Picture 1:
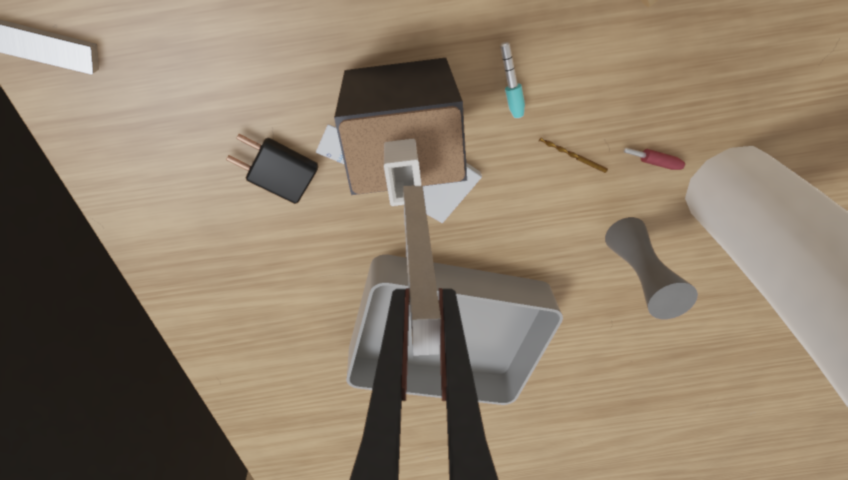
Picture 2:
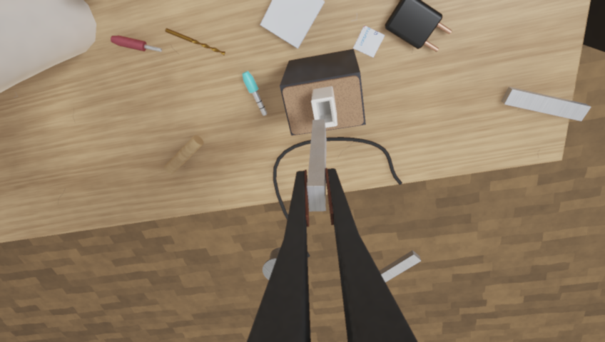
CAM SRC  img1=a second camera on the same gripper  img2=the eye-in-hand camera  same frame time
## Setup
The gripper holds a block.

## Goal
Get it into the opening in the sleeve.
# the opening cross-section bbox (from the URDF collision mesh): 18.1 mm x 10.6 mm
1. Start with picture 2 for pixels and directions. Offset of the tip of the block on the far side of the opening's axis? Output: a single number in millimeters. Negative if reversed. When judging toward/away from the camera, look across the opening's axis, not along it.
+3.6

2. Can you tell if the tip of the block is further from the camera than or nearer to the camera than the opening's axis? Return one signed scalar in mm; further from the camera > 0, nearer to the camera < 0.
+3.6
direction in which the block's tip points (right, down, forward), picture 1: [-0.07, -0.58, 0.81]
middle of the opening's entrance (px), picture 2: (324,113)
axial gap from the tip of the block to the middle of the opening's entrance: 23.1 mm

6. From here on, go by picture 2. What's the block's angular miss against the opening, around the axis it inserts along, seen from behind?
5.9 degrees clockwise

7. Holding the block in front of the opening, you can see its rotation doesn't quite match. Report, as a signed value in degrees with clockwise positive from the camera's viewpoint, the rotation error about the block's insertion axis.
+5.9 degrees
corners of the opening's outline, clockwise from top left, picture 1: (391,169), (412,166), (416,197), (396,200)
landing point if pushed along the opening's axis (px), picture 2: (320,117)
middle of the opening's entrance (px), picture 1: (403,183)
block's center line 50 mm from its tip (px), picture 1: (419,267)
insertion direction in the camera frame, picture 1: [-0.07, -0.58, 0.81]
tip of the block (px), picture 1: (413,201)
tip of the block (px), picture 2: (319,129)
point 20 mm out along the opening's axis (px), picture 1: (405,203)

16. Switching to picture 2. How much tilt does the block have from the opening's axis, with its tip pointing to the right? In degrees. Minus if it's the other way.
0.0
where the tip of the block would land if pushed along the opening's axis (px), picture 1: (411,177)
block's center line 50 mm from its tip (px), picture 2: (318,163)
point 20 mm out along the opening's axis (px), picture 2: (324,123)
